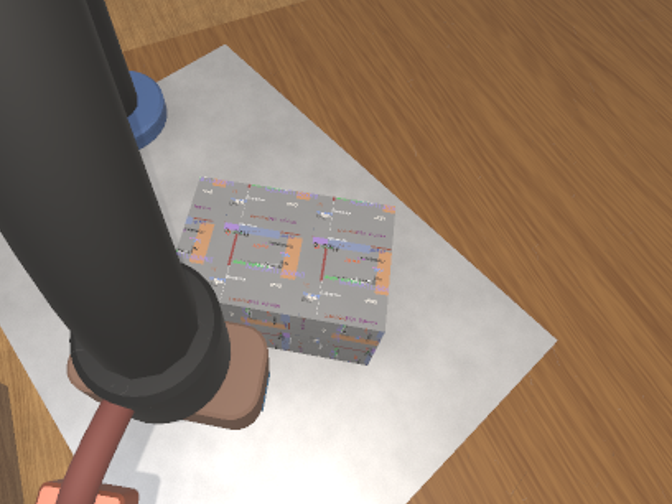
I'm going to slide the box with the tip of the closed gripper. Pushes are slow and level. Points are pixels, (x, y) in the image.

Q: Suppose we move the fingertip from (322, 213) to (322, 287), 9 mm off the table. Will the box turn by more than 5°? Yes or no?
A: Yes
